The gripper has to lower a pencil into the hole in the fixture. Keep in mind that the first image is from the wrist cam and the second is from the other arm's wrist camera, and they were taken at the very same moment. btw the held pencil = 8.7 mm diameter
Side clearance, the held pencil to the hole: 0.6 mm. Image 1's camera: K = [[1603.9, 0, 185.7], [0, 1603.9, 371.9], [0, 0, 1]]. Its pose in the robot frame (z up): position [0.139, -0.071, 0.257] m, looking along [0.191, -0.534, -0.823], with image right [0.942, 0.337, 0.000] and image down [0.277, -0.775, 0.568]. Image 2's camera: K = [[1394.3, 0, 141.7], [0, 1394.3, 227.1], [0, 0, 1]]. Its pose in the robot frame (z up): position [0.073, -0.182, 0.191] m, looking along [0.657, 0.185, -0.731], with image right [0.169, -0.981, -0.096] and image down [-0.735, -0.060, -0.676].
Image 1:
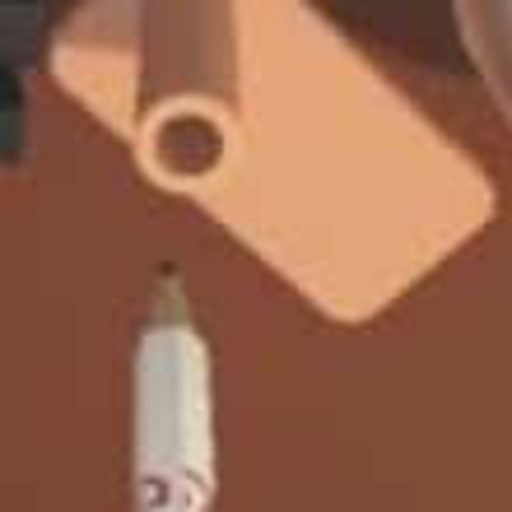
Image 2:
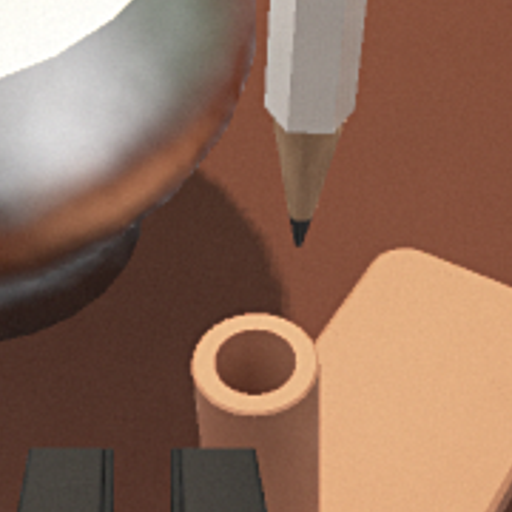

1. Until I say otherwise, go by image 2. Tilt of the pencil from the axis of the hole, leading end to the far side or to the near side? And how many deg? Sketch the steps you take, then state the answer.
If it were straight, the pencil would be seen about 42° from end-on
It's seen about 44° from end-on
Its tail end leans 44 - 42 = 2° to the far side, so its leading end points to the near side
=> 2° to the near side
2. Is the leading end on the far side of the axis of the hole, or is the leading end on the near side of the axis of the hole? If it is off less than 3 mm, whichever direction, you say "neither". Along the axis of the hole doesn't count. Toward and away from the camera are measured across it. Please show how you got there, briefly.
Image 2: leading end at (298, 244), hole at (255, 361)
Image 1: leading end at (167, 260), hole at (188, 146)
Let g be the gap along the axis, d the offset away from image 2's camera, and s the offset to the right in image 2
s ≈ 5.4 mm
In image 2 it looks 12.3 mm out along the axis: 0.6 g + 0.8 d - 0.02 s = 12.3
In image 1 it looks -2.7 mm across the axis (right is positive): 0.98 d - 0.21 s = -2.7
Solving: g = 22.8 mm, d = -1.6 mm
=> neither
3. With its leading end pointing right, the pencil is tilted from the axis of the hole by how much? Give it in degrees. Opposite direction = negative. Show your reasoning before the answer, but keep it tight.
Leading end at (298, 244)
30 mm back along its center line: (316, 16)
If it were straight, that would be at (293, 25)
The difference has a component of 23.8 px right
At about 10.97 px/mm, that's 23.8 / 10.97 = 2.2 mm
Its tail end leans asin(2.2 / 30) = 4° that way, so its leading end points left
=> -4
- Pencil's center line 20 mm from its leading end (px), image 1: (170, 357)
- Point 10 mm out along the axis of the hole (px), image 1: (188, 179)
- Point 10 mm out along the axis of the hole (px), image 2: (251, 308)
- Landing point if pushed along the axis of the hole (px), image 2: (301, 371)
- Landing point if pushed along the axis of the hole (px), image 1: (168, 178)
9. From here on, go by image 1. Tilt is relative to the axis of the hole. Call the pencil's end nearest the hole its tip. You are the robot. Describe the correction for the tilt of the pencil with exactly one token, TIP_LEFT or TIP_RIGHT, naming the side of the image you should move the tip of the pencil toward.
TIP_RIGHT
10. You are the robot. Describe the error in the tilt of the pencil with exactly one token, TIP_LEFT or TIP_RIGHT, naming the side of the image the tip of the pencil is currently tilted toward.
TIP_LEFT
